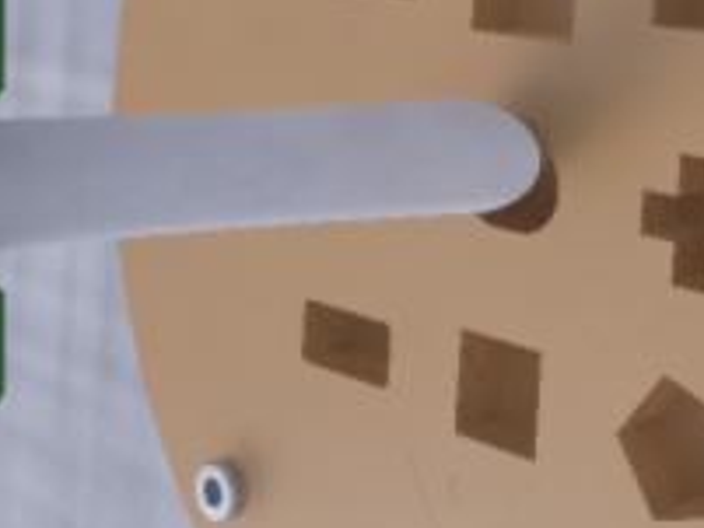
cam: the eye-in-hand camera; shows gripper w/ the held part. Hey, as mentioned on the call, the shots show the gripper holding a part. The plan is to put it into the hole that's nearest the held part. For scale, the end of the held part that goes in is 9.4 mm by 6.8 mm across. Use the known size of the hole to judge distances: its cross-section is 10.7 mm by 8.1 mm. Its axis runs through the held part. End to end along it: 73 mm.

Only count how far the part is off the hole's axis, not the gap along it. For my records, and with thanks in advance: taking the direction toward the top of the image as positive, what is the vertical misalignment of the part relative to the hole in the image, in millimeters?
+2.7 mm

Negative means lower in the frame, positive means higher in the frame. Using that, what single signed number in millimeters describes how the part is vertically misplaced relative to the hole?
+2.7 mm

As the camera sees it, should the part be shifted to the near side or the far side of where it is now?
the far side

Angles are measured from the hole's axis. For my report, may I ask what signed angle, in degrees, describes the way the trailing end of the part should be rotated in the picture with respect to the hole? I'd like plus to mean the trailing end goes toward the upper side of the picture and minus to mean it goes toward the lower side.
-3°

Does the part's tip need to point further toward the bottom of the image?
No

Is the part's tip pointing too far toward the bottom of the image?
Yes

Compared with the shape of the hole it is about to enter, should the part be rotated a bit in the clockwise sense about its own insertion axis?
Yes
